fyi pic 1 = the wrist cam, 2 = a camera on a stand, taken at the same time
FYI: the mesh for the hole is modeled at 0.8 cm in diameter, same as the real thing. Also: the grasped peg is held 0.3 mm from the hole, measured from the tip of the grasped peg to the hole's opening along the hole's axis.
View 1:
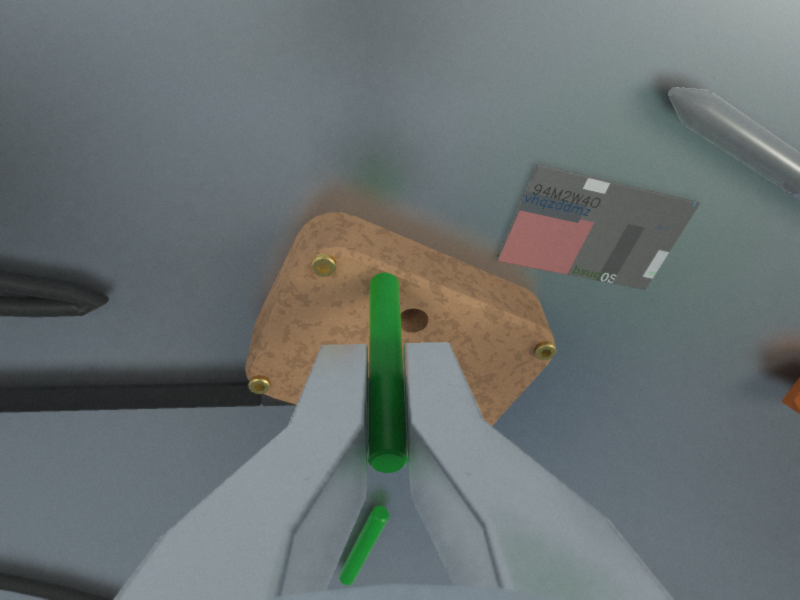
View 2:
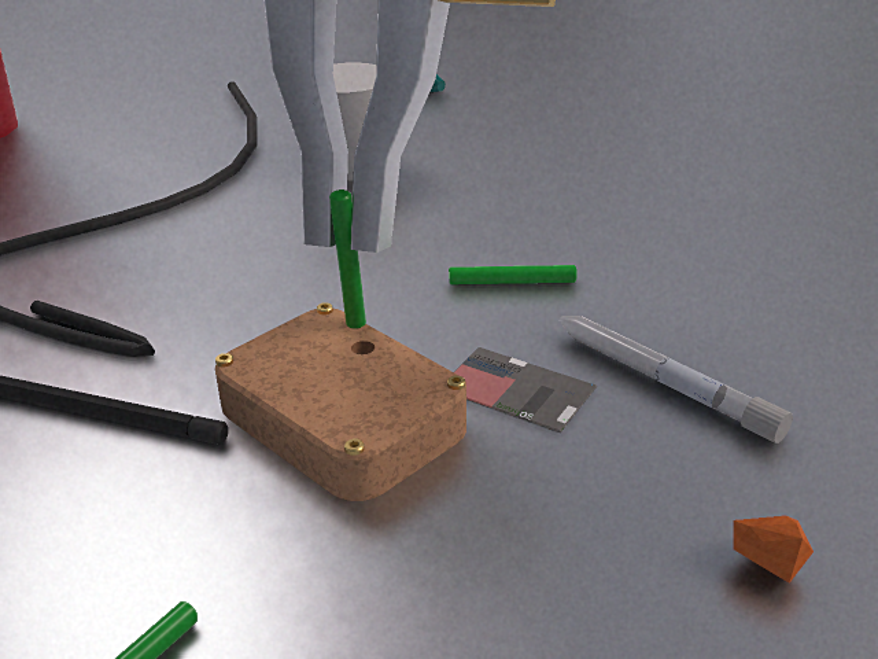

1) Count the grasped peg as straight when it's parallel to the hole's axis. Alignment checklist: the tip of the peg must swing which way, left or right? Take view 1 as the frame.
left
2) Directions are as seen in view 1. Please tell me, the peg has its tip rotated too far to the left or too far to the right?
Too far to the right.
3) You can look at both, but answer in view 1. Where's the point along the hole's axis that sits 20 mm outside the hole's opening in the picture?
(419,377)
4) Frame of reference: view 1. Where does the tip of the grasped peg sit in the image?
(384,282)
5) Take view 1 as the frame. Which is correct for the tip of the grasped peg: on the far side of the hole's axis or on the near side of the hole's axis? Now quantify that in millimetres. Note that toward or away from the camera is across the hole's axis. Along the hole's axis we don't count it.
near side, 12.9 mm
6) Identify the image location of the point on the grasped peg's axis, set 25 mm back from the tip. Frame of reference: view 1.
(385,358)
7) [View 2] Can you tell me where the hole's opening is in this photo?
(362,347)
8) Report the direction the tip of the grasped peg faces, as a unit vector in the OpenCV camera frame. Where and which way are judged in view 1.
[-0.05, -0.66, 0.75]
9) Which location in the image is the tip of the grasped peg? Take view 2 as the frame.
(356,324)
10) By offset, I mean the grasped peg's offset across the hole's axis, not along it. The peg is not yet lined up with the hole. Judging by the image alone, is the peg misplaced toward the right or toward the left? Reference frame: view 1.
Toward the left
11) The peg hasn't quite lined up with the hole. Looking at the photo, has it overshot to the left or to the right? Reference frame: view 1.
It has overshot to the left.
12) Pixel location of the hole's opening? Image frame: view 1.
(412,320)
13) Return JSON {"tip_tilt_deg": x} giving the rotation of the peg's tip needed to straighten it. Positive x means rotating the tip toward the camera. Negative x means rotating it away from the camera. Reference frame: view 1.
{"tip_tilt_deg": -3}
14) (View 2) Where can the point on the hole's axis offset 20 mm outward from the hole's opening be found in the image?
(359,296)
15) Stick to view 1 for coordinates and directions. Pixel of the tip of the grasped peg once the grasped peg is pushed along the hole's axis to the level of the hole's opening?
(384,281)
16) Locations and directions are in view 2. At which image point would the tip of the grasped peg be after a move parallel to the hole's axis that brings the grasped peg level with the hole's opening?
(356,324)
